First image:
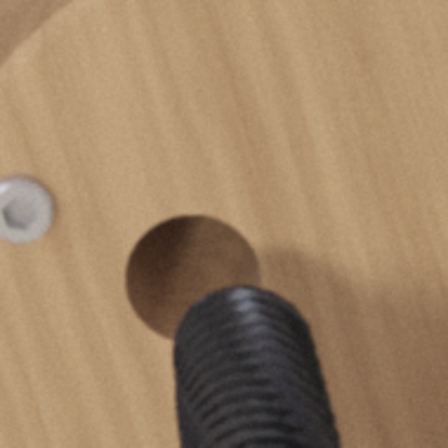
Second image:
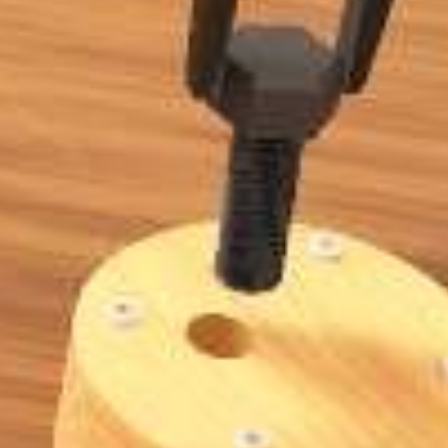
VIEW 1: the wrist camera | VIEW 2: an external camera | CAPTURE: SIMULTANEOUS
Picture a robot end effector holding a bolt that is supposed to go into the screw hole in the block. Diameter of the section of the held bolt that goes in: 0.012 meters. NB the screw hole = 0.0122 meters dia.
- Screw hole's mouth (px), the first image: (192, 279)
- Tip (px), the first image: (242, 351)
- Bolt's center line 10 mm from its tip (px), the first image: (254, 420)
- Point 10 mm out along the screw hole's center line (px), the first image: (204, 341)
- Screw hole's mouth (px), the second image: (220, 336)
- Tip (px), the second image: (247, 275)
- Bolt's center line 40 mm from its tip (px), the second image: (277, 72)
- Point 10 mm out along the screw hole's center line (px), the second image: (230, 288)
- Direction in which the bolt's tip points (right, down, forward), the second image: [-0.11, 0.85, 0.52]
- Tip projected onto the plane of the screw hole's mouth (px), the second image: (235, 333)
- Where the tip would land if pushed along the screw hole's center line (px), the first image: (225, 274)
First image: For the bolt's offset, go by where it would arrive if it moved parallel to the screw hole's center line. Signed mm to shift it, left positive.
2.9 mm
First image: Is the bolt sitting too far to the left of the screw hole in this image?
No
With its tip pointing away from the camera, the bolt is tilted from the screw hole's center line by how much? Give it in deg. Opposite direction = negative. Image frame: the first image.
2
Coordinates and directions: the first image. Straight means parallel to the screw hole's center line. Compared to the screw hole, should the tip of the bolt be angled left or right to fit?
Left.
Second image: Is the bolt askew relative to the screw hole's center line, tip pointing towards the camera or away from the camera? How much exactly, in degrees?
Towards, 1°
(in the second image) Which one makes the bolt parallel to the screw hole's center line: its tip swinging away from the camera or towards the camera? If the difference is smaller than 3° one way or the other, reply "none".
none
